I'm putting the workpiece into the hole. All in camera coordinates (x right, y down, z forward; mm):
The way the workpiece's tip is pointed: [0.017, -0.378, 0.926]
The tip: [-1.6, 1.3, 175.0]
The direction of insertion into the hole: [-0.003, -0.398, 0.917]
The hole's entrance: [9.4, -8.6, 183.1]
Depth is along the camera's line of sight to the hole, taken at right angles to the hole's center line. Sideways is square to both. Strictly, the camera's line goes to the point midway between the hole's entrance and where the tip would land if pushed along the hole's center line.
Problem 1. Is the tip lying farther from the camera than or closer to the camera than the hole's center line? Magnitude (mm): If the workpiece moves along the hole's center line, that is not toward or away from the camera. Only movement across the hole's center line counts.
5.1 mm farther
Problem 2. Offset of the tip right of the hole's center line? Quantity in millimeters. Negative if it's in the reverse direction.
-11.4
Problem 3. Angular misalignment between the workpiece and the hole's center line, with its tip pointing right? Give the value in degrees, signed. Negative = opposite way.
+1.0
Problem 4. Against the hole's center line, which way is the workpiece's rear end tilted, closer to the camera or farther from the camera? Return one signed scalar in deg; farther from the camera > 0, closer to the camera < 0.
-1.3
